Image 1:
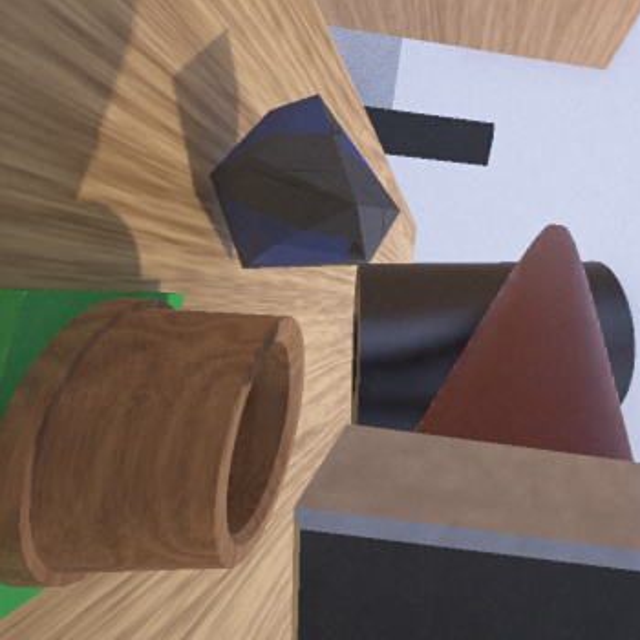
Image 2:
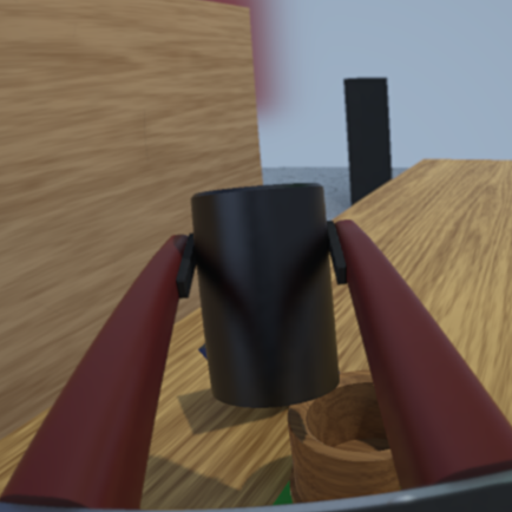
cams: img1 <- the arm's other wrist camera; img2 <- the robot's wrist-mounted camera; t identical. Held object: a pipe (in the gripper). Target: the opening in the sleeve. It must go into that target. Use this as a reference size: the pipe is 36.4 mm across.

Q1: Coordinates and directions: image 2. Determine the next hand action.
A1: Swing the pipe's tail end 13° to the near side, pivoting on its leading end. Move the pipe 26.6 mm right and 11.4 mm to the far side. Then guide it straight in.

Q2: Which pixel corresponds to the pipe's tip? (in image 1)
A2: [355, 354]

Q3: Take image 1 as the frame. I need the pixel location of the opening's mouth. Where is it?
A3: [269, 431]

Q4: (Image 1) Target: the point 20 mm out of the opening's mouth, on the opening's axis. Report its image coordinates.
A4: [364, 432]

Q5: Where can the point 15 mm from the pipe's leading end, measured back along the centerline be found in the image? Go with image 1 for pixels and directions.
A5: [431, 348]

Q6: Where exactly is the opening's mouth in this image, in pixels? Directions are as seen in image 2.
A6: [367, 409]

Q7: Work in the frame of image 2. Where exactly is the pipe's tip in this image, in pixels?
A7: [275, 384]

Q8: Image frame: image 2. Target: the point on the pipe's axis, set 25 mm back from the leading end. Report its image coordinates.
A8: [266, 298]

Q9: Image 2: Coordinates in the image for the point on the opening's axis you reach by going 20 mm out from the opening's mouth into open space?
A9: [365, 355]

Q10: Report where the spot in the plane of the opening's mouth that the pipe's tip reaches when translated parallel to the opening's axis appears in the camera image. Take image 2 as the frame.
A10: [282, 437]

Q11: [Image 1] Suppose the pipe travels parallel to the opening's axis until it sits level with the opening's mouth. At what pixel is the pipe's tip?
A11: [251, 349]

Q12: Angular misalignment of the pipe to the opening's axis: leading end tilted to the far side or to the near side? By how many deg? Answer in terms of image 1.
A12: 11° to the near side

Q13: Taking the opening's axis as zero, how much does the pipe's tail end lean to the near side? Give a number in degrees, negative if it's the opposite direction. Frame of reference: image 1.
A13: -11
